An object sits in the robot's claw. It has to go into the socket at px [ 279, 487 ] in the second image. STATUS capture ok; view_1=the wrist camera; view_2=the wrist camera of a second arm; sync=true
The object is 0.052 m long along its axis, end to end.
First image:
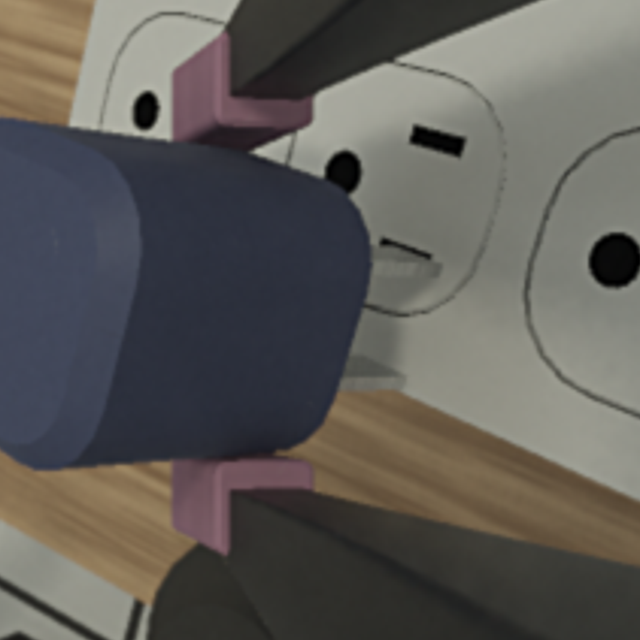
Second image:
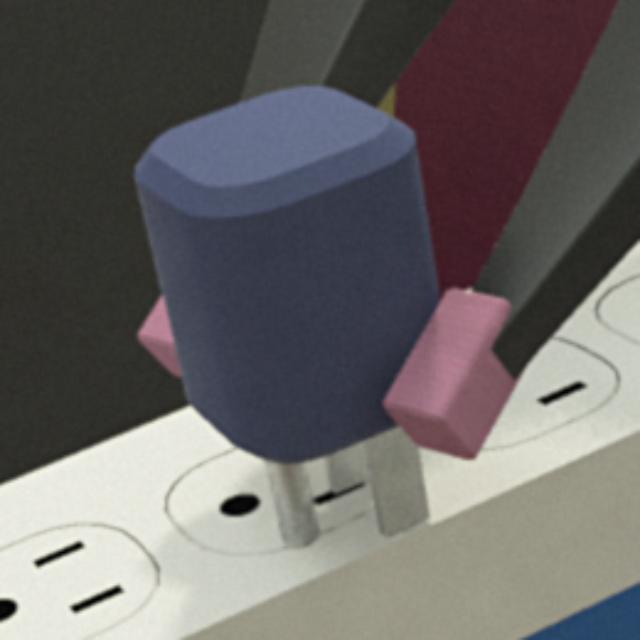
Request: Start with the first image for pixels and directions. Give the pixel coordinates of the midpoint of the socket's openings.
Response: (383, 186)

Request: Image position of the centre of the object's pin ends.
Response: (366, 302)

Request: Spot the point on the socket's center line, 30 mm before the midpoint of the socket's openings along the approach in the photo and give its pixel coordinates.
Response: (192, 162)

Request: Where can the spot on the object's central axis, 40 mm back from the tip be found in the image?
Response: (98, 293)

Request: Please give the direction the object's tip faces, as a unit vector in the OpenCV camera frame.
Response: [0.75, 0.00, 0.66]

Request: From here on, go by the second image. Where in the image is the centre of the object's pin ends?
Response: (343, 521)

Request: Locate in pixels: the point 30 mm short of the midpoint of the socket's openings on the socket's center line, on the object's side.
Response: (235, 281)

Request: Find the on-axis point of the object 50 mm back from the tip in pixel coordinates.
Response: (270, 147)

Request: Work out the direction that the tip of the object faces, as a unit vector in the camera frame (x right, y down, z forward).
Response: [0.22, 0.86, 0.46]

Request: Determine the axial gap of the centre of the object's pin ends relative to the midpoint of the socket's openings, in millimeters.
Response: 0.1 mm

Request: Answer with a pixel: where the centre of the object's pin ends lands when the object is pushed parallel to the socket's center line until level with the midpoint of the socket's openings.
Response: (343, 522)

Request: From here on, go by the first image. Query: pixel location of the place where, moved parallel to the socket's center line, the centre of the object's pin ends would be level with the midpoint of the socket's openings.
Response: (367, 302)

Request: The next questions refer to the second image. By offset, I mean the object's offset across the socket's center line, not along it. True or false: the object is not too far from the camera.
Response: True

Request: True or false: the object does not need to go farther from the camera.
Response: False

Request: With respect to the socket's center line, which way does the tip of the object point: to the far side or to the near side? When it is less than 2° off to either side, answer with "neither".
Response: neither

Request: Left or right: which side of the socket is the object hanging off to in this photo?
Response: right

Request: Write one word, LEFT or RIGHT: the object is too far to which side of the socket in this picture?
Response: RIGHT

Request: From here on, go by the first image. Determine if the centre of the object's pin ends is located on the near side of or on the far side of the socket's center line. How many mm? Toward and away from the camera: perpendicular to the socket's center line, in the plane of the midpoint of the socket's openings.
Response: Far side, 0.6 mm

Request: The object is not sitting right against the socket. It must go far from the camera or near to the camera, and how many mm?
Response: Near to the camera, by 0.6 mm.

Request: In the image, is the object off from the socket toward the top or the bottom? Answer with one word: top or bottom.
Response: bottom

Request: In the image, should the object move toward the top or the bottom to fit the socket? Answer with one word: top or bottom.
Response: top
